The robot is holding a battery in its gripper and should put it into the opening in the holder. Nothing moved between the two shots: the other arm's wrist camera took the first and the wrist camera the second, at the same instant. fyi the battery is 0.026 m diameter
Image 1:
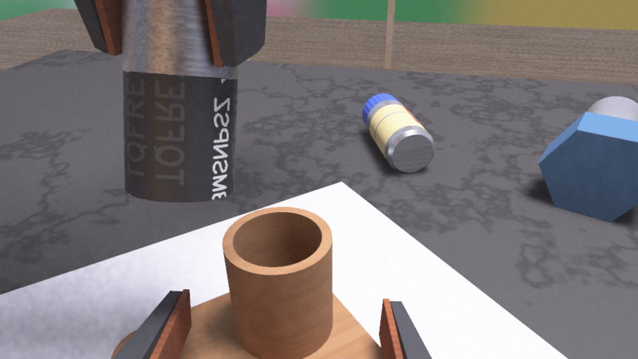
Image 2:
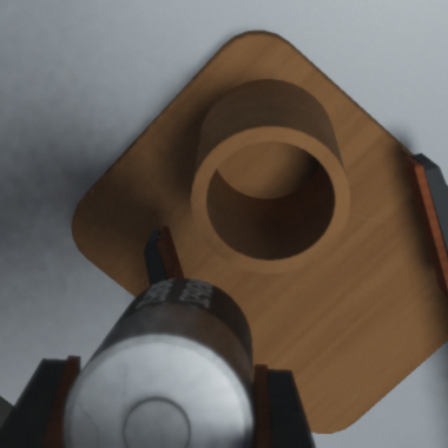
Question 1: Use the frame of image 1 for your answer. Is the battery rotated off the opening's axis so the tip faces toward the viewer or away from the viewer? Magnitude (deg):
Toward, 17°
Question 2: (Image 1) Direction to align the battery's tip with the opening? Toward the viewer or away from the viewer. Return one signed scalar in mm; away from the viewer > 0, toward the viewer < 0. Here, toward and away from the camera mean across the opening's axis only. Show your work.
Image 1: tip at (181, 189), opening at (277, 237)
Image 2: tip at (183, 346), opening at (270, 202)
Let g be the gap along the axis, d the offset away from image 1's camera, and s the offset to the right in image 1
s ≈ -23.9 mm
In image 1 it looks 14.0 mm out along the axis: 0.79 g + 0.6 d + 0.07 s = 14.0
In image 2 it looks 26.2 mm out along the axis: 0.39 g - 0.83 d - 0.41 s = 26.2
Solving: g = 25.7 mm, d = -7.7 mm
Answer: 7.7
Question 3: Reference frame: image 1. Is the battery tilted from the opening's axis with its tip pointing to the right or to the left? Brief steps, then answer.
Tip at (181, 189)
30 mm back along its center line: (182, 66)
If it were straight, that would be at (157, 71)
The difference has a component of 22.0 px to the right
At about 4.59 px/mm, that's 22.0 / 4.59 = 4.8 mm
Its rear end leans asin(4.8 / 30) = 9° that way, so its tip points to the left
Answer: Left
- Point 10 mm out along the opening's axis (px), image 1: (275, 209)
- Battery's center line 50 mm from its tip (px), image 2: (157, 429)
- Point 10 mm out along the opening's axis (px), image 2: (271, 221)
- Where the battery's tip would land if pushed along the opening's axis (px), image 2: (191, 282)
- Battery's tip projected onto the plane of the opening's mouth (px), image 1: (196, 267)
